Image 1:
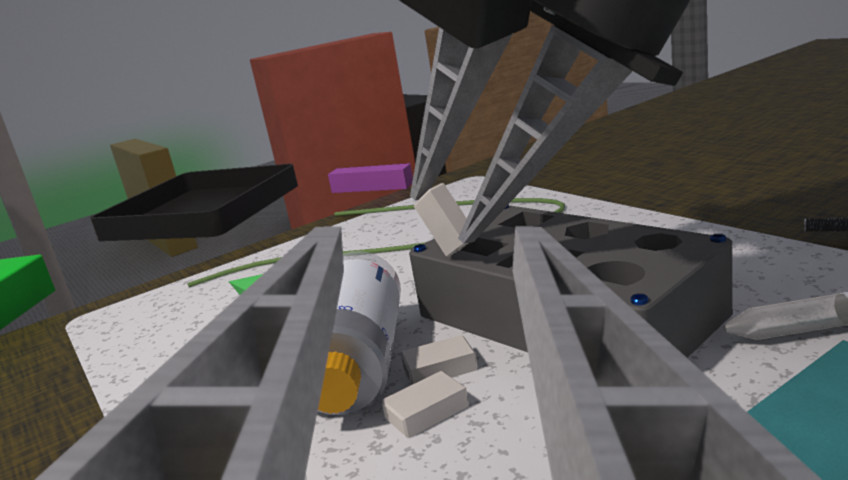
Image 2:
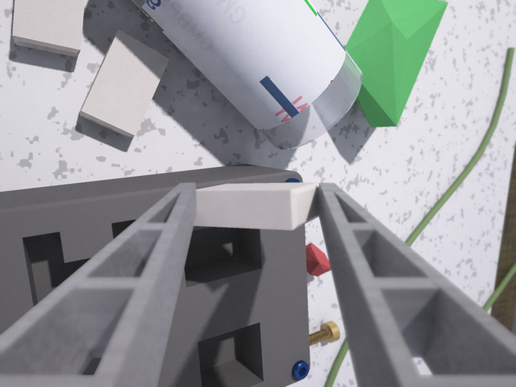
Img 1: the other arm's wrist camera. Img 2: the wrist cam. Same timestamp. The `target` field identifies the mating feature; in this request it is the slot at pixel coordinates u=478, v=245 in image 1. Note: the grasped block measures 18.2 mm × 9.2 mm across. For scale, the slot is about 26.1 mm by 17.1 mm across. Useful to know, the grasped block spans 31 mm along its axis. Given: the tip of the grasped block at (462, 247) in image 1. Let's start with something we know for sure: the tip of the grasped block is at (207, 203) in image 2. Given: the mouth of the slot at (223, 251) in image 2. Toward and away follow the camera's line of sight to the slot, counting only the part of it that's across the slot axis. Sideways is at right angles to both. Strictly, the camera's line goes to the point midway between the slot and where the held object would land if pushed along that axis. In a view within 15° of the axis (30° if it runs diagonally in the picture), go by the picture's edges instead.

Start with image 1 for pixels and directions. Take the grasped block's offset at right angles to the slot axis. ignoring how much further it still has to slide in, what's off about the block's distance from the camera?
it's too close

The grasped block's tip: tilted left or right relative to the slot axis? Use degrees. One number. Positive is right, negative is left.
24

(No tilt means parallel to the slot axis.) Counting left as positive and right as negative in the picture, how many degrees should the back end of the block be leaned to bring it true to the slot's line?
-24°

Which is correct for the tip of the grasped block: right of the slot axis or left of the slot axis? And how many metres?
Left, 0.0080 m

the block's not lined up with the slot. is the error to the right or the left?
to the left

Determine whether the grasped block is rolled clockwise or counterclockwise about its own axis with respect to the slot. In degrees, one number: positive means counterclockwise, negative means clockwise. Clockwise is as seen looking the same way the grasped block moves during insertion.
-3

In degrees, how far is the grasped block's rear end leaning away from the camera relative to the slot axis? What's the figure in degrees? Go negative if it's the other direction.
24

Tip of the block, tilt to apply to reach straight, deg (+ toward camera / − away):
-24°
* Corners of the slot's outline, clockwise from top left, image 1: (448, 247), (471, 236), (509, 243), (487, 256)
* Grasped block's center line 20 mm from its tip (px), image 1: (439, 212)
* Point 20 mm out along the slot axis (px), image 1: (473, 208)
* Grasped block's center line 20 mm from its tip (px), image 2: (270, 204)
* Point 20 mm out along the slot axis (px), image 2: (253, 270)
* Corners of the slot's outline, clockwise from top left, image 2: (180, 232), (258, 218), (261, 268), (186, 287)
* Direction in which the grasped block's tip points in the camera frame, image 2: [-0.88, 0.01, 0.48]
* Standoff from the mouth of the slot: 0.0072 m
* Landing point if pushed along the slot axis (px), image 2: (198, 199)
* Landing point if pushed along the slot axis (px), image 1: (464, 261)

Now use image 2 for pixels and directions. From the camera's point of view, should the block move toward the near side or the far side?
Toward the far side.

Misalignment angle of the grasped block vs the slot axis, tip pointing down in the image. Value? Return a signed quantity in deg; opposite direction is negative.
21
